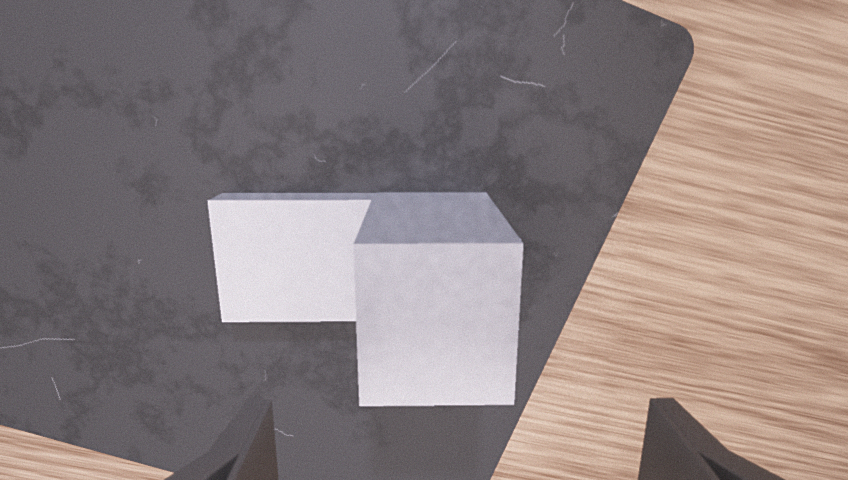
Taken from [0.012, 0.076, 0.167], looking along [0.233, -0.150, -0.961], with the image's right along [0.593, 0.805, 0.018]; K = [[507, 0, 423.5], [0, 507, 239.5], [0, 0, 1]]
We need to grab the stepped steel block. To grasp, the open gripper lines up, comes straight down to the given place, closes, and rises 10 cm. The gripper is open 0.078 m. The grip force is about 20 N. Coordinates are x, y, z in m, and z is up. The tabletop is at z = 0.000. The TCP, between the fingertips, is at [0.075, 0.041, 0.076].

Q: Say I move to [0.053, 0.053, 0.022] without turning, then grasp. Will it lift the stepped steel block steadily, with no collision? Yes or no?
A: Yes

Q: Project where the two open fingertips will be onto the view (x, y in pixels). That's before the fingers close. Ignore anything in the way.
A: [303, 256] and [562, 256]

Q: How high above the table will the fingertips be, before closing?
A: 0.022 m
